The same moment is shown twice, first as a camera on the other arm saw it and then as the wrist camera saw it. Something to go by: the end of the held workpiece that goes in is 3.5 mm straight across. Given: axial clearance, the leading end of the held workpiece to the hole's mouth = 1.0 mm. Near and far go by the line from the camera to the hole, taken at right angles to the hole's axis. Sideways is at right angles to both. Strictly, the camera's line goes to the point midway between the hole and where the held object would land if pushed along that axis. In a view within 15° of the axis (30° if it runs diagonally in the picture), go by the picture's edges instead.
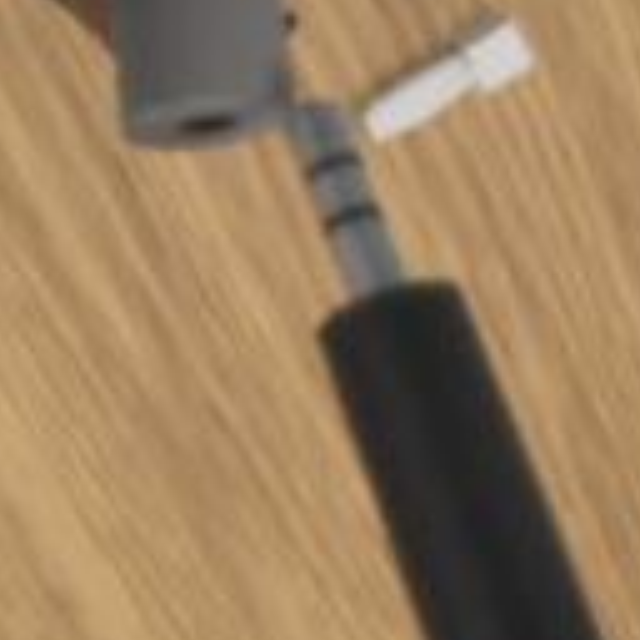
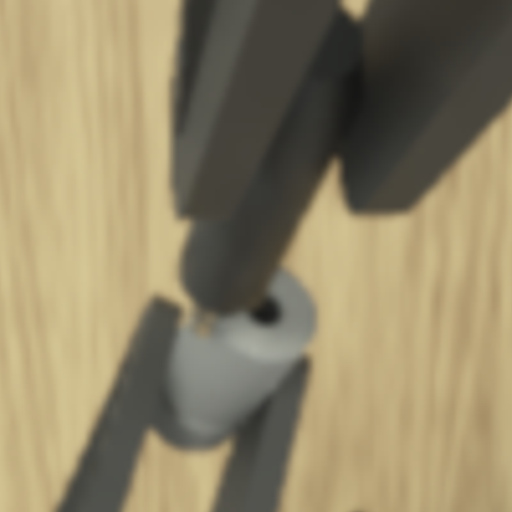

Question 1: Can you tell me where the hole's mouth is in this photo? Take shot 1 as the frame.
[207, 123]
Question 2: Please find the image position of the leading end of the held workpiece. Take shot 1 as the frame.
[310, 109]
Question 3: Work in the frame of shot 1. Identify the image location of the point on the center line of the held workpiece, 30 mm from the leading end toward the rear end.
[492, 589]
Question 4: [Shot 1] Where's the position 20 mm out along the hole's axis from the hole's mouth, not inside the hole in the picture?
[242, 438]
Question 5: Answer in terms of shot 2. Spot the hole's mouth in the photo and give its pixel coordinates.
[263, 309]
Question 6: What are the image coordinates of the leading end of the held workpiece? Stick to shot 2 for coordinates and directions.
[204, 321]
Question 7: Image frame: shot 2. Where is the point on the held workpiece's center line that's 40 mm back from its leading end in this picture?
[277, 141]
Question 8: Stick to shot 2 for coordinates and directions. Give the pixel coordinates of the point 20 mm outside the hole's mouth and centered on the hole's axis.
[350, 195]
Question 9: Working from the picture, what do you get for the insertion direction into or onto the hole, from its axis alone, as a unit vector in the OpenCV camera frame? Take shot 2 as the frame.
[-0.18, 0.36, 0.92]
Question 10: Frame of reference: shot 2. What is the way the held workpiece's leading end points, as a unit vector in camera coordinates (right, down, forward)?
[0.03, 0.19, 0.98]
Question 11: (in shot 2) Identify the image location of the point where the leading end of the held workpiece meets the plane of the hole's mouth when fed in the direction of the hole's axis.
[200, 326]
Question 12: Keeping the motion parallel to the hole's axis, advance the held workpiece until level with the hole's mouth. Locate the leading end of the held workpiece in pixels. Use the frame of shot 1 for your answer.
[308, 94]
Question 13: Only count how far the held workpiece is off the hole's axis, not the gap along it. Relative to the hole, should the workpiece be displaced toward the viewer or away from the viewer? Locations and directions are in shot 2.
Away from the viewer
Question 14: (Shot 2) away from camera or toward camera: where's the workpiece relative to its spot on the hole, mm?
toward camera, 6 mm
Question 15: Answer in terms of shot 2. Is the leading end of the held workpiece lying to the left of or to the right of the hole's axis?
left
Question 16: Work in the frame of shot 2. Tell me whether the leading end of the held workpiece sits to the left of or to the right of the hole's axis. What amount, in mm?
left, 4 mm
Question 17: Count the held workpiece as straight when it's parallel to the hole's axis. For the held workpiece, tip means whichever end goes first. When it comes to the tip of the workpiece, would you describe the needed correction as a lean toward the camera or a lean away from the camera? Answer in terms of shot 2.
Toward
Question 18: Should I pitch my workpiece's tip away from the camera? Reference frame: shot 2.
No.
